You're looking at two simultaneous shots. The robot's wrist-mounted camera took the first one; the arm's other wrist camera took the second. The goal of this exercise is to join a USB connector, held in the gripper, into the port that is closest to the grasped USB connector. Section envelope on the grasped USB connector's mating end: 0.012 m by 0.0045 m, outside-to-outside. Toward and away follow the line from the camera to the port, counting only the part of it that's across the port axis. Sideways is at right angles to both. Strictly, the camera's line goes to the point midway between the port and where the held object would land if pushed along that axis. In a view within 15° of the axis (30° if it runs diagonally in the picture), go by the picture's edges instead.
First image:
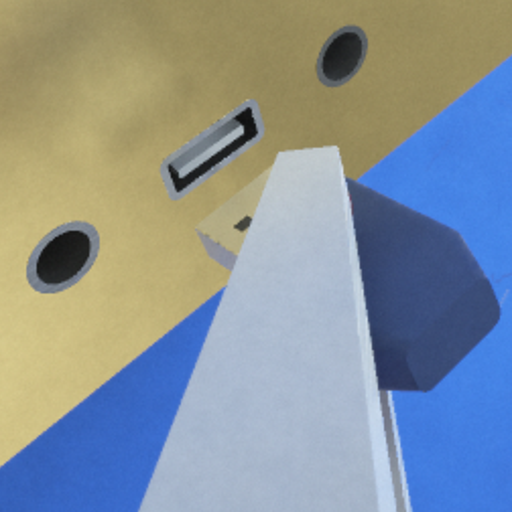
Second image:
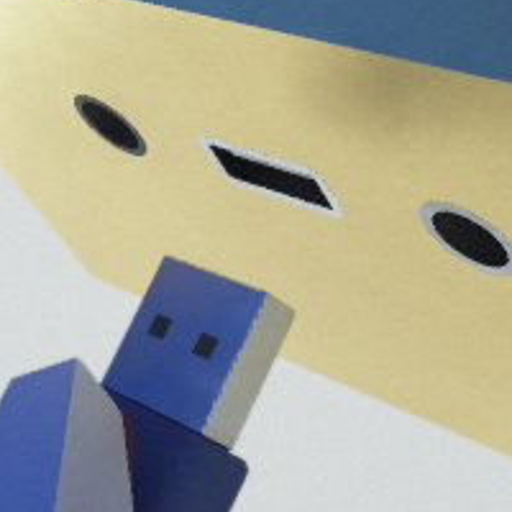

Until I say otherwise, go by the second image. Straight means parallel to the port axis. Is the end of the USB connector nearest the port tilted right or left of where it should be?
left

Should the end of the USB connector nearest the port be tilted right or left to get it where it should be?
right

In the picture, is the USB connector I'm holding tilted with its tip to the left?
Yes

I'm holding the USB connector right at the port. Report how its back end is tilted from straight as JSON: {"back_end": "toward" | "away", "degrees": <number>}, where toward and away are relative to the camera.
{"back_end": "away", "degrees": 10.0}

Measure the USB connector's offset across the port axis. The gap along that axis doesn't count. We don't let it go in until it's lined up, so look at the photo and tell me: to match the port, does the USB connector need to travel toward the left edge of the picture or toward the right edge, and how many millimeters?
Toward the left edge, 2.5 mm

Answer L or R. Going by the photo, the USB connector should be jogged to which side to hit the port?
L

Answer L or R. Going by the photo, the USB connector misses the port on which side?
R

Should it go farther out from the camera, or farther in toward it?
Farther out from the camera, 2.2 mm.

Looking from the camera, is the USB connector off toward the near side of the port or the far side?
Near side
